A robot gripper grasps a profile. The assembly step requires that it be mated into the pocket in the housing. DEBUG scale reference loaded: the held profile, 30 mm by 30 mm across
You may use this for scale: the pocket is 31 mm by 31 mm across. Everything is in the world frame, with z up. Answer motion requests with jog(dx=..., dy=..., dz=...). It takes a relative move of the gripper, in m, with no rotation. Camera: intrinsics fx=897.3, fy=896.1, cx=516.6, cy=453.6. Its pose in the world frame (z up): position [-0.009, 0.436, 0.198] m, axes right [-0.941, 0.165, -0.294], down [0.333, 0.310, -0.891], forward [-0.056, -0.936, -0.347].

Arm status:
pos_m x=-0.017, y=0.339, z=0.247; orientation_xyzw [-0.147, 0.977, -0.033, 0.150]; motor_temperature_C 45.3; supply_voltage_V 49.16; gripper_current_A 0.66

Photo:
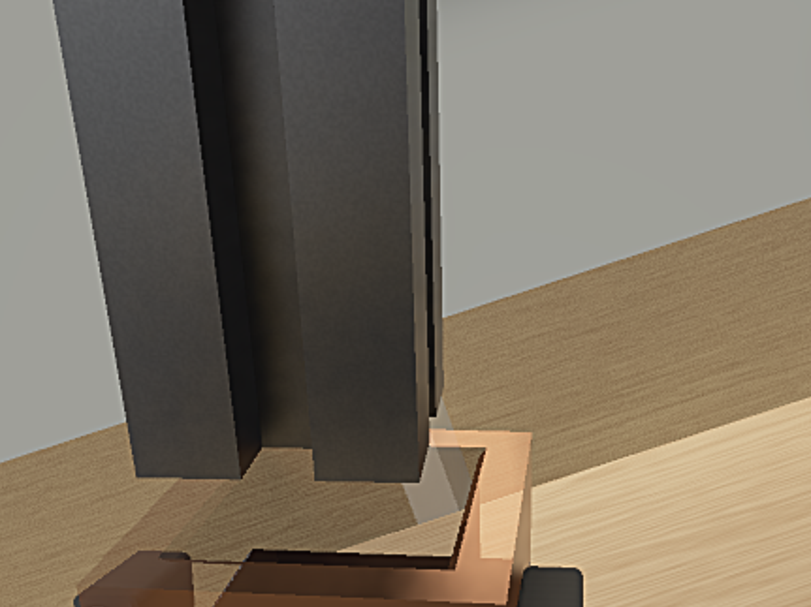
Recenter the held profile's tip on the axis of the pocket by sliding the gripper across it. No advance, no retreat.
jog(dx=-0.003, dy=0.000, dz=-0.001)

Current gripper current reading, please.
0.66 A

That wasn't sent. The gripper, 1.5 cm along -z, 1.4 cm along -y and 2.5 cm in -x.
jog(dx=-0.025, dy=-0.014, dz=-0.015)
